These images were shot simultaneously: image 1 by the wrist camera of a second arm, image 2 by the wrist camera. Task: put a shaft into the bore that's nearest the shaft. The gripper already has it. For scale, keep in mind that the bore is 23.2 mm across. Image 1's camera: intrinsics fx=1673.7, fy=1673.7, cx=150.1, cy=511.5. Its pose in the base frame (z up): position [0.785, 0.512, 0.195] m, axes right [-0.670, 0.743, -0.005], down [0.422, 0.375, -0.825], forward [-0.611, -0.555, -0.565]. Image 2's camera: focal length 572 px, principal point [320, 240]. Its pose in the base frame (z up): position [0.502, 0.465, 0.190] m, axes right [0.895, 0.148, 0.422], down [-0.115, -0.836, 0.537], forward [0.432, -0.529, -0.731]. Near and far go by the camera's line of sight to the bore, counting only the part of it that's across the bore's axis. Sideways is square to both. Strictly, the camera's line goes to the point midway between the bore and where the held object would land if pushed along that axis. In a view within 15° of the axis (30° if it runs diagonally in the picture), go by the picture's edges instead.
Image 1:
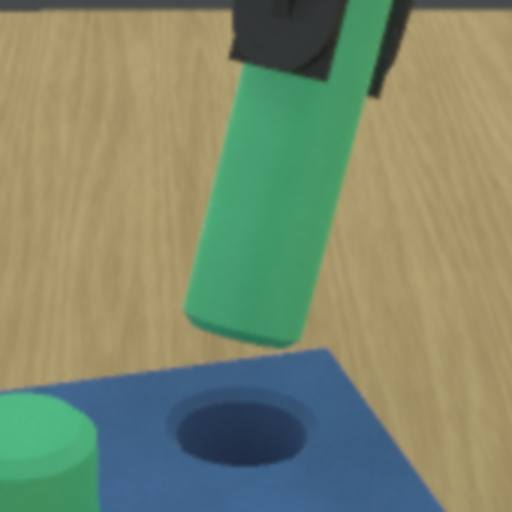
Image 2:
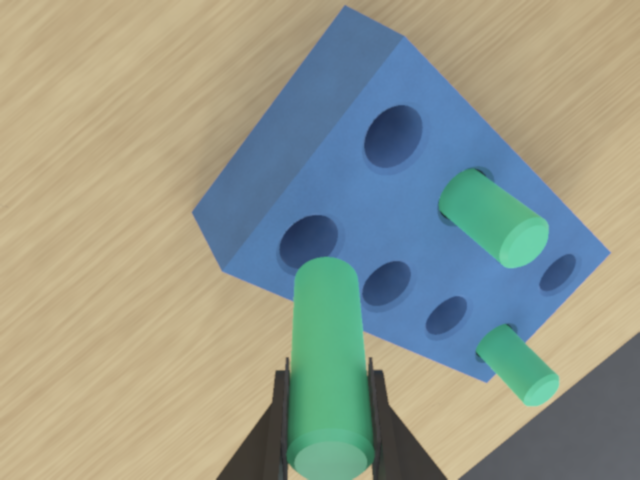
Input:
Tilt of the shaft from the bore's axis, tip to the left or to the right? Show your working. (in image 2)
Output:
Tip at [326, 278]
50 mm back along its center line: [329, 397]
If it were straight, that would be at [404, 385]
The difference has a component of 66.5 px to the left
At about 3.71 px/mm, that's 66.5 / 3.71 = 17.9 mm
Its tail end leans asin(17.9 / 50) = 21° that way, so its tip points to the right
Answer: Right
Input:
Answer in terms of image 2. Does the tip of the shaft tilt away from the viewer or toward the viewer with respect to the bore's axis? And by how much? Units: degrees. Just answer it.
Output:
Away, 13°
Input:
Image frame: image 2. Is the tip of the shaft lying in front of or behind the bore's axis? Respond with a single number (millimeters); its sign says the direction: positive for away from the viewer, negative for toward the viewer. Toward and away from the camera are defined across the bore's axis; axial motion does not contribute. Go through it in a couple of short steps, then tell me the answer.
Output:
Image 2: tip at [326, 278], bore at [311, 245]
Image 1: tip at [239, 335], bore at [242, 425]
Let g be the gap along the axis, d the offset away from image 2's camera, and s the offset to the right in image 2
s ≈ -2.8 mm
In image 2 it looks 11.9 mm out along the axis: 0.68 g + 0.73 d + 0.01 s = 11.9
In image 1 it looks -1.0 mm across the axis (right is positive): -1.0 d - 0.02 s = -1.0
Solving: g = 16.4 mm, d = 1.1 mm
Answer: 1.1
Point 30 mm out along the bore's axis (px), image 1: [246, 271]
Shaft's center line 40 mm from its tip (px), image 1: [298, 103]
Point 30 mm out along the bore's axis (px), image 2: [350, 296]
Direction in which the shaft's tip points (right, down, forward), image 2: [-0.01, -0.58, 0.82]
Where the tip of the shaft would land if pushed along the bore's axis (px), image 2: [306, 251]
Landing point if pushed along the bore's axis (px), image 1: [236, 416]
